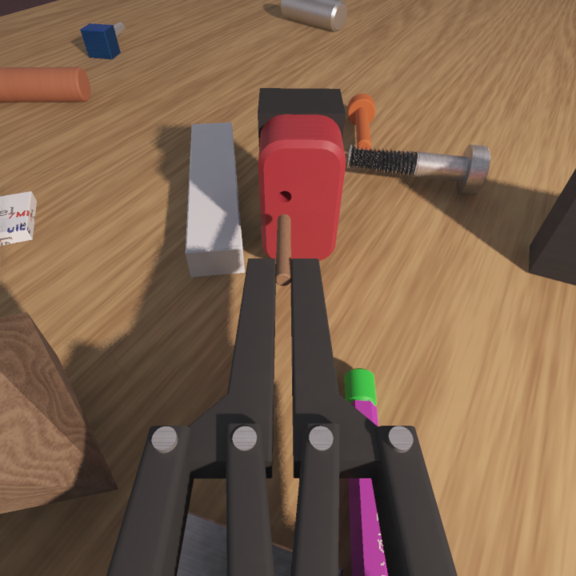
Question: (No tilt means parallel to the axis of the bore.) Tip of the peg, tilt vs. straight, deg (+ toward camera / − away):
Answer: -8°

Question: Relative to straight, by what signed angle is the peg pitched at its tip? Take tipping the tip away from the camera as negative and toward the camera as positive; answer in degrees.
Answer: -8°

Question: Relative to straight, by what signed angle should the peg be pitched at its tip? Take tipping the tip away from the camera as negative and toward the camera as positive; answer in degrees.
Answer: +8°

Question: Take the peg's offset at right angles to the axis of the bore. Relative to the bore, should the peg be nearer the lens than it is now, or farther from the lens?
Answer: Nearer

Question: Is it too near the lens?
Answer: No
